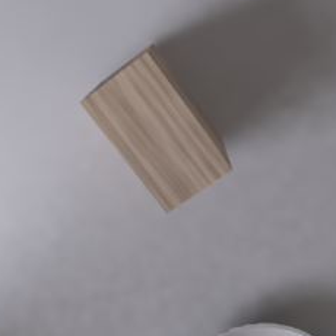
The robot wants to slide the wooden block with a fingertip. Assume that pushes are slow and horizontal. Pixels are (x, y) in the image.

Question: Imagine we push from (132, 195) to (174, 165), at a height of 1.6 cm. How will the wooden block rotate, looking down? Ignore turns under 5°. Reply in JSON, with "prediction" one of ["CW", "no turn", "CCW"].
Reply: {"prediction": "CCW"}
